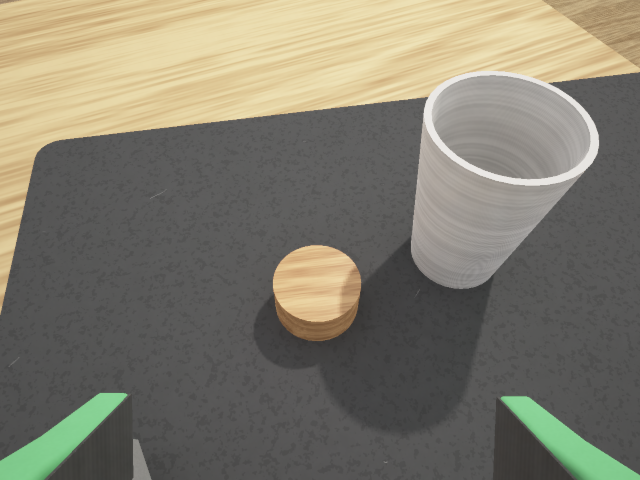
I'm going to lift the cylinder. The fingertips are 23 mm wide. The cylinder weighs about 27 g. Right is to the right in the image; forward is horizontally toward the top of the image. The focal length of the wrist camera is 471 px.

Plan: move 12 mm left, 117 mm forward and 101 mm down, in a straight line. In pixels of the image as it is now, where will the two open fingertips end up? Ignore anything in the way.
[213, 264] and [376, 266]

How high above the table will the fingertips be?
17 mm

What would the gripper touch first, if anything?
Nothing

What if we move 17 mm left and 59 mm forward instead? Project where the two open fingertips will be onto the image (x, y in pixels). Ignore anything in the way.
[123, 247] and [406, 250]

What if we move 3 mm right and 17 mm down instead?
[161, 450] and [485, 452]
